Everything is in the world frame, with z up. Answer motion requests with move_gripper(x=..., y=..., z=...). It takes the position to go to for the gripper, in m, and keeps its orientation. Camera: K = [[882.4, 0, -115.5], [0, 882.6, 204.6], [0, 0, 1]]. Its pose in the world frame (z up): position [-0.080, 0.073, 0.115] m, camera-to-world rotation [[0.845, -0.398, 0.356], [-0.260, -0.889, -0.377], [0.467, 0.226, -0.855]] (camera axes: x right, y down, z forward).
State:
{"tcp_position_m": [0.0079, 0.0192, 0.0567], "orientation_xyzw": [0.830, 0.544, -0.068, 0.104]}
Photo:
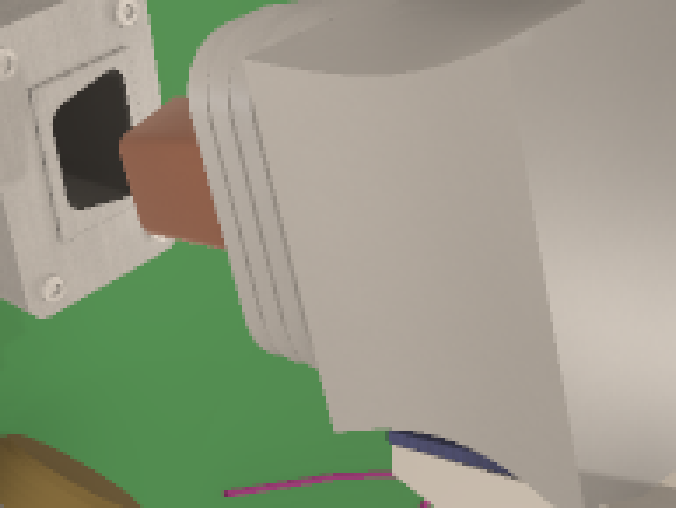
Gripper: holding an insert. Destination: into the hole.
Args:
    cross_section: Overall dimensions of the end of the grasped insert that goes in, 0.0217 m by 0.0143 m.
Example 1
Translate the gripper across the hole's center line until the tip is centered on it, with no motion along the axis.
move_gripper(x=0.0075, y=0.0210, z=0.0567)
